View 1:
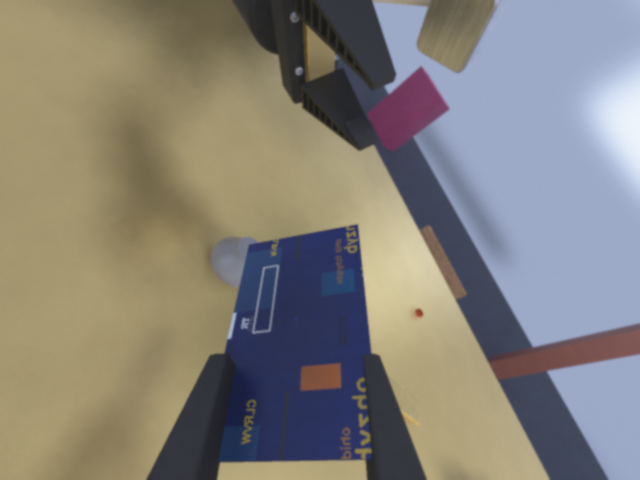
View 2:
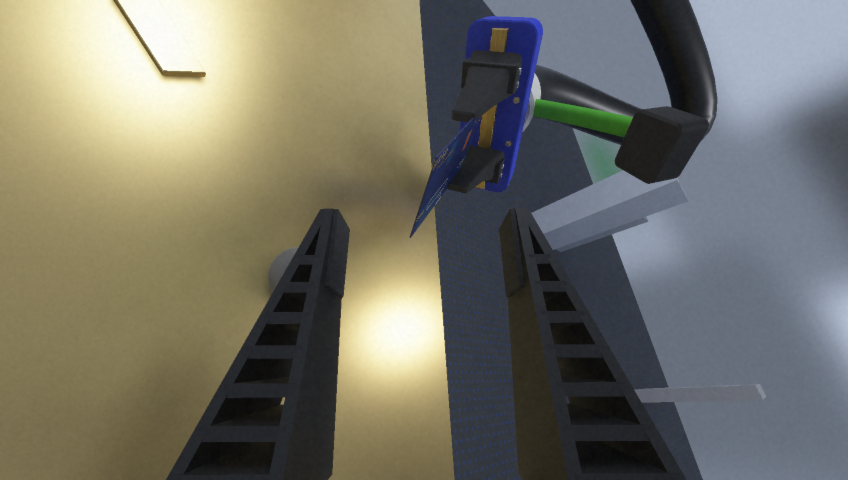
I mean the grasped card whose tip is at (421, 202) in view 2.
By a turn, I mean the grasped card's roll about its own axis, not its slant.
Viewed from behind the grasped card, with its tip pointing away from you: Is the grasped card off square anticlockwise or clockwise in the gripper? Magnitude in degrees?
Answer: 16° anticlockwise

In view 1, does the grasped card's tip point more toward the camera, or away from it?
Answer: away

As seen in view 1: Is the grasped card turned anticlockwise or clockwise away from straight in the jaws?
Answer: anticlockwise

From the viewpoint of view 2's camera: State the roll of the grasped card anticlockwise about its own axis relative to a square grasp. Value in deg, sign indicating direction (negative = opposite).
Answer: -16

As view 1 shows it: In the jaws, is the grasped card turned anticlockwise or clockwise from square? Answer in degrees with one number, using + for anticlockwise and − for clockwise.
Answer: +16
